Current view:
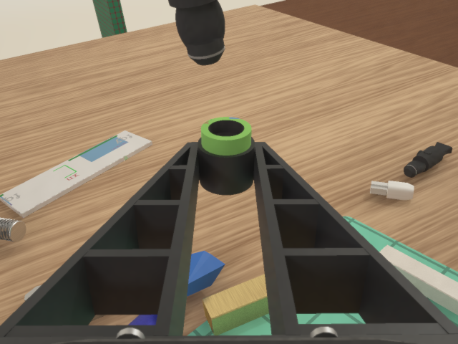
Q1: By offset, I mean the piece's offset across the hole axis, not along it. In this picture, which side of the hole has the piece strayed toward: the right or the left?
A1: It has strayed toward the left.
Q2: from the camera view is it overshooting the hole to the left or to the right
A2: to the left
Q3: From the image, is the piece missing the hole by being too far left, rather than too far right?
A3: Yes
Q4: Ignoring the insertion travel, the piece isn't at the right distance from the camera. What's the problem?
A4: It's too far from the camera.
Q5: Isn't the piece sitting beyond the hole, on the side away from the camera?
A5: Yes
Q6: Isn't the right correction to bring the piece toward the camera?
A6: Yes
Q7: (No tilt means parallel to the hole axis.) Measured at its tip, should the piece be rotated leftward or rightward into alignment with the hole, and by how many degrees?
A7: Leftward, 10°
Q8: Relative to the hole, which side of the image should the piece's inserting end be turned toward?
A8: Left
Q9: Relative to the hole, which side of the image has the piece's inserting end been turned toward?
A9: Right
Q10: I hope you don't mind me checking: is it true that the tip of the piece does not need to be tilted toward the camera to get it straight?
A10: No
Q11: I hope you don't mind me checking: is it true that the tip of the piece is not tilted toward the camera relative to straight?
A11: Yes
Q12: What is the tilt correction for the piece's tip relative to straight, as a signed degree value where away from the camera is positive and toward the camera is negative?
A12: -5°
